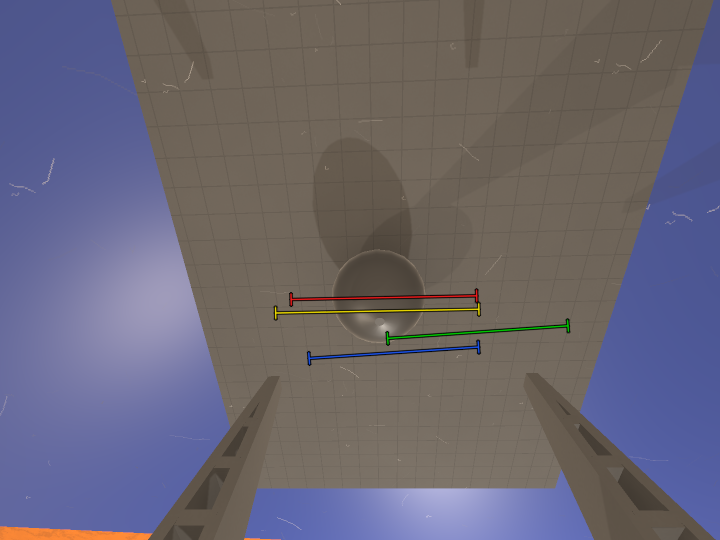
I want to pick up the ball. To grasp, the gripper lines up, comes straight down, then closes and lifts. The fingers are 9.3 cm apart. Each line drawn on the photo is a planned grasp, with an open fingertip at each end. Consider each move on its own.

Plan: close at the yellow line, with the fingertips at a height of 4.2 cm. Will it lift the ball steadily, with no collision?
No.

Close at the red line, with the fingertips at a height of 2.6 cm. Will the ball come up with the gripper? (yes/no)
yes

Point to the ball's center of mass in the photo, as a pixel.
[378, 295]
